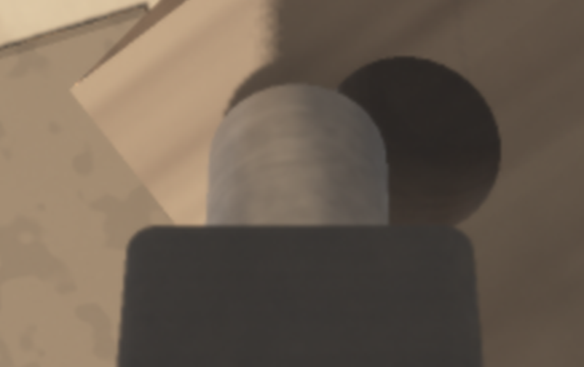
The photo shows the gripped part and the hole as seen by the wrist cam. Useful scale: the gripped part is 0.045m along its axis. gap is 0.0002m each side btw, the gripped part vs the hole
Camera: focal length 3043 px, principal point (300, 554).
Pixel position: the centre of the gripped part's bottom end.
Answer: (297, 162)
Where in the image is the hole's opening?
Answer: (409, 146)
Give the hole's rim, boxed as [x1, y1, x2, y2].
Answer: [318, 56, 501, 234]
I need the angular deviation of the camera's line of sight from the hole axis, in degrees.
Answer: 22
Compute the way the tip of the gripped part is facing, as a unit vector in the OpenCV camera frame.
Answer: [0.00, -0.62, 0.79]
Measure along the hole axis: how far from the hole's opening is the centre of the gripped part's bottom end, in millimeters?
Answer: 2 mm
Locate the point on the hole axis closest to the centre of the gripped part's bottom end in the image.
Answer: (399, 162)
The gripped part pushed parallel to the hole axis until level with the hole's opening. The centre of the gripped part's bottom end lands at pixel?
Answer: (308, 147)
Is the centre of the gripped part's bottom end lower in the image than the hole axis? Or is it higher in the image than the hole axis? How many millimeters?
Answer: 0 mm
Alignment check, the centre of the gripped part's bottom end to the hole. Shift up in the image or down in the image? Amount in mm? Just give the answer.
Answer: 0 mm
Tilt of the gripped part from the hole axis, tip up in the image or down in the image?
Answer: Up
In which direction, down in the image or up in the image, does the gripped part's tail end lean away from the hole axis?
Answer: Down
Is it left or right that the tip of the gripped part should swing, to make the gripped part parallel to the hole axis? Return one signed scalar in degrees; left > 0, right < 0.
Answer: -13
